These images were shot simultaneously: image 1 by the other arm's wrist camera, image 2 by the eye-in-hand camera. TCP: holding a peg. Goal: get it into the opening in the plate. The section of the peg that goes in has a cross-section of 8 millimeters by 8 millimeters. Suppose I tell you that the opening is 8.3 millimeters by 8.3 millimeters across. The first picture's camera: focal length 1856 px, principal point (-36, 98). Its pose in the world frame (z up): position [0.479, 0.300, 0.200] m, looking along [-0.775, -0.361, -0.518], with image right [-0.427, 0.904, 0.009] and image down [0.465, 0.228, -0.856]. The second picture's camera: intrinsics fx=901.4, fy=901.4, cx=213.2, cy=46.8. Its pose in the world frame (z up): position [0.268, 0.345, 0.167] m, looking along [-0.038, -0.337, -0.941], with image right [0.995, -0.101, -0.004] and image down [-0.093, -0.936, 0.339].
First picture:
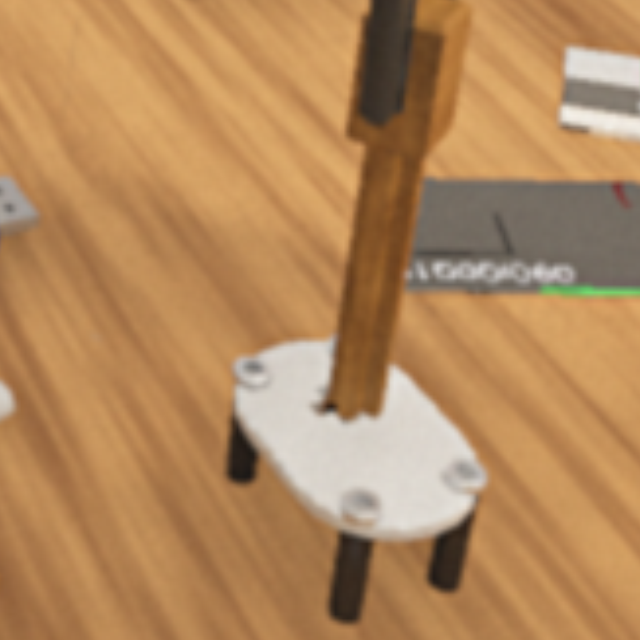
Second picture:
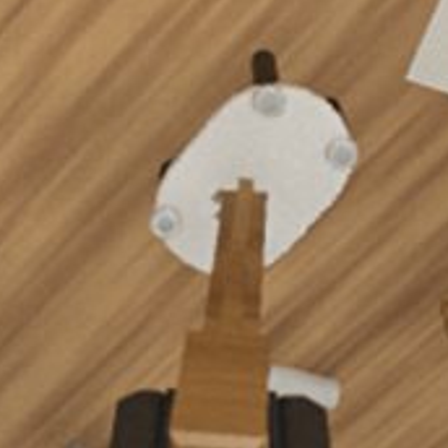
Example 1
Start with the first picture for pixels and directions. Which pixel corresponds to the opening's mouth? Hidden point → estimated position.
(337, 403)
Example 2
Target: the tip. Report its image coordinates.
(354, 405)
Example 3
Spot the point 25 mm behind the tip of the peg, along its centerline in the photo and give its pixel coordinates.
(378, 259)
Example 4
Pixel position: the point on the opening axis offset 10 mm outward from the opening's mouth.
(344, 350)
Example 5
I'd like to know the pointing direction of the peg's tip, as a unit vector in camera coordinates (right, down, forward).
[-0.04, 0.89, 0.45]
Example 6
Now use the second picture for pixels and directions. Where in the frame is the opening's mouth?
(232, 205)
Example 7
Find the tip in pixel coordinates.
(245, 197)
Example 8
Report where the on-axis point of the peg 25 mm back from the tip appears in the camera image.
(237, 278)
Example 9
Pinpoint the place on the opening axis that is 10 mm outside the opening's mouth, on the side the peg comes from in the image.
(233, 234)
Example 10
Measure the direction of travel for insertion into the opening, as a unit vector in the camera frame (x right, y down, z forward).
[0.00, -0.34, 0.94]
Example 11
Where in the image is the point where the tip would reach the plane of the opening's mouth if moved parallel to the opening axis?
(245, 190)
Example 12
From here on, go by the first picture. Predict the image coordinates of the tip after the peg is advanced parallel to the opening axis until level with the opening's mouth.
(352, 420)
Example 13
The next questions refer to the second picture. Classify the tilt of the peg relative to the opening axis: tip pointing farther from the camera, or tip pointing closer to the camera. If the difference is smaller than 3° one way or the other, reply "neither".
neither
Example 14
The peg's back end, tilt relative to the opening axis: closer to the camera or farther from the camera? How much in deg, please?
0.7° farther
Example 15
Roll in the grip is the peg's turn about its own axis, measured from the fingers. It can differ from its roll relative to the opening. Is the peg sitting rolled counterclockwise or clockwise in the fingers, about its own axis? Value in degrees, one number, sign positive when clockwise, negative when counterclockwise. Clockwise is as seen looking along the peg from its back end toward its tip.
0.0
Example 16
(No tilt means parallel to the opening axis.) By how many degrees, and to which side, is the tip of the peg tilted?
4.8° to the right
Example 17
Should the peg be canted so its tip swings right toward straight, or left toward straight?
Left
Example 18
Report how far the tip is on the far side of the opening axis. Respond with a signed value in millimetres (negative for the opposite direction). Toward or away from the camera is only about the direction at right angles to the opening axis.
-3
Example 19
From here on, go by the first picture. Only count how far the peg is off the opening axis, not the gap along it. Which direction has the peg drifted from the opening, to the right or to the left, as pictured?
It has drifted to the right.
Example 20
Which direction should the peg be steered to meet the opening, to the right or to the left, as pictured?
It should be steered to the left.
